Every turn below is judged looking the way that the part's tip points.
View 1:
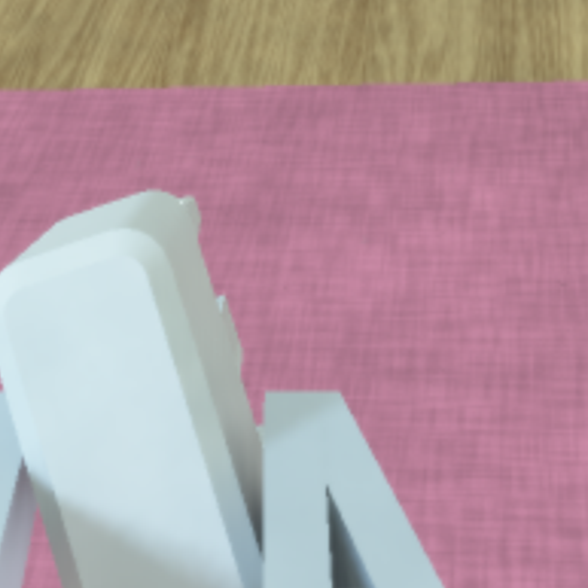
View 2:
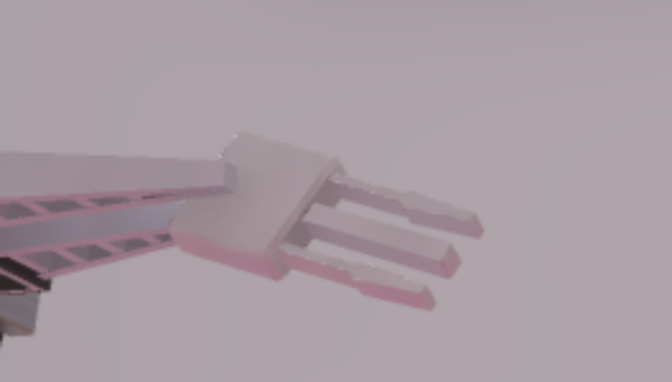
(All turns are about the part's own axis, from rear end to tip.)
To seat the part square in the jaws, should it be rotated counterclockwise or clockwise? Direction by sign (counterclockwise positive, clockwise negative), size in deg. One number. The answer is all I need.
-18
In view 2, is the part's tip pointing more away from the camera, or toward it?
Toward
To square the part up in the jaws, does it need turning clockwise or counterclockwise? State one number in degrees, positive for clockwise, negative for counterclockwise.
18
